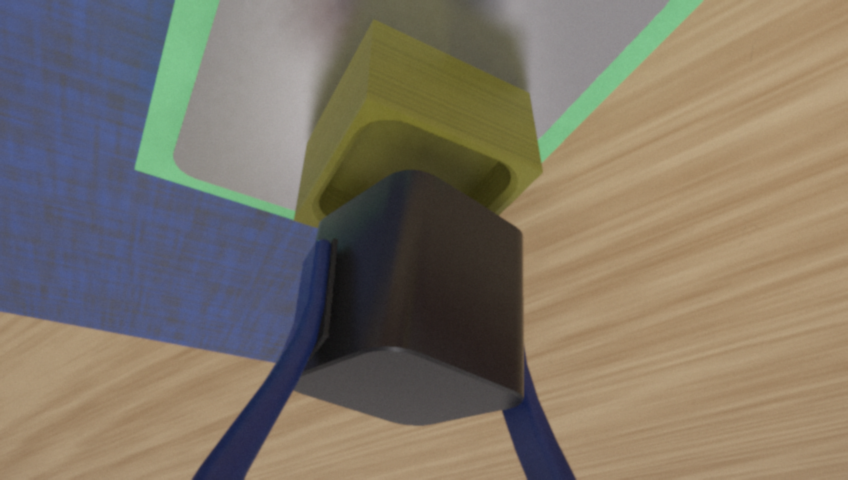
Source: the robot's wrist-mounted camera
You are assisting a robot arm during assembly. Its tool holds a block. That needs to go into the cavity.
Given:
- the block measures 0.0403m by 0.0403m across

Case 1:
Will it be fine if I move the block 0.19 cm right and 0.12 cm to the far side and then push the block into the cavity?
Not yet. That move goes the wrong way. Swing the block's rear end 5 degrees right and 6 degrees to the near side, pivoting on its leading end. Twist it 13 degrees counterclockwise, as seen from its rear end. Move the block 0.19 cm left and 0.12 cm to the far side. Then push it straight in.

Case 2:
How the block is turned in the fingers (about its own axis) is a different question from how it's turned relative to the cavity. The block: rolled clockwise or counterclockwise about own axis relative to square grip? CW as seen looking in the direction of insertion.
clockwise
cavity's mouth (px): [412, 197]
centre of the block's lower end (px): [419, 232]
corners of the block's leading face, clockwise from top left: [310, 227], [411, 160], [533, 237], [425, 284]
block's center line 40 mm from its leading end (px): [403, 391]
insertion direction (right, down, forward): [0.00, -0.79, 0.61]
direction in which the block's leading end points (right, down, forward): [0.09, -0.84, 0.53]
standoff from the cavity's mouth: 1.23 cm
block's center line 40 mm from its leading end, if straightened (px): [419, 385]
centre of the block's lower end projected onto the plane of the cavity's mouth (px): [419, 194]
